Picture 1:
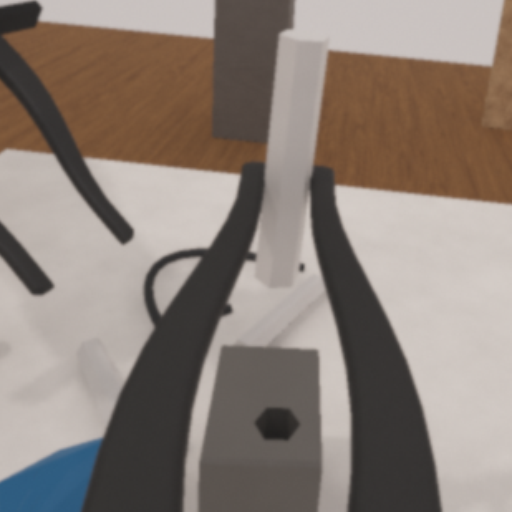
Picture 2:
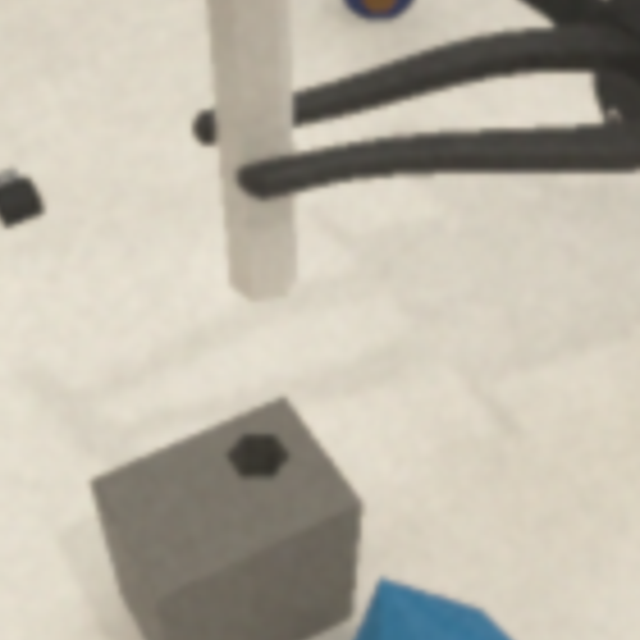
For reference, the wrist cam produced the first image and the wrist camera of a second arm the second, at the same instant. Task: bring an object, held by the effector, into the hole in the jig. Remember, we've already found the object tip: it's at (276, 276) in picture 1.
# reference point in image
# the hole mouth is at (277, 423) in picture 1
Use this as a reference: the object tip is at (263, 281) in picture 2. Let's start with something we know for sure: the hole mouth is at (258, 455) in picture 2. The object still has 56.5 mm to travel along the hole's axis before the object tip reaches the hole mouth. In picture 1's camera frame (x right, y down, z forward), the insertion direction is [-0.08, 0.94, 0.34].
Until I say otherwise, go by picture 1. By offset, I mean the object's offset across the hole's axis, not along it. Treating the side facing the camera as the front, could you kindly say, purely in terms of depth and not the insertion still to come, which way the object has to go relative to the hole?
Toward the back

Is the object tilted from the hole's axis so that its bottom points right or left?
left

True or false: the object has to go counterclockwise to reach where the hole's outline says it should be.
False.

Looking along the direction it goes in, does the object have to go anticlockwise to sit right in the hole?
No

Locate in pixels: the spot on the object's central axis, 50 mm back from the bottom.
(295, 113)

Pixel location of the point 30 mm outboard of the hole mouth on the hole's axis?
(282, 347)

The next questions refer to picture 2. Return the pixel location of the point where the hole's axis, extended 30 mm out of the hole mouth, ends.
(253, 367)

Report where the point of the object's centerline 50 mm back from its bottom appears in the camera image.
(251, 47)

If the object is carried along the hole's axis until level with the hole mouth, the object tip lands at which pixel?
(269, 462)

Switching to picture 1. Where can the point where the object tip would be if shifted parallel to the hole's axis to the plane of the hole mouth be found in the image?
(267, 426)

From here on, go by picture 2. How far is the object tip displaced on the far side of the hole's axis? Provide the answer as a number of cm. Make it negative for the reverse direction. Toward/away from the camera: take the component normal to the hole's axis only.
-0.23

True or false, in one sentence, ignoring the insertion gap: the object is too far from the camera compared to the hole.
False, it is not too far from the camera.

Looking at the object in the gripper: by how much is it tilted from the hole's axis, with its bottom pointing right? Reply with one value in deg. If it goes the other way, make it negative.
1

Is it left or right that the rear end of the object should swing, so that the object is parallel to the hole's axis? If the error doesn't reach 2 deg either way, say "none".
none
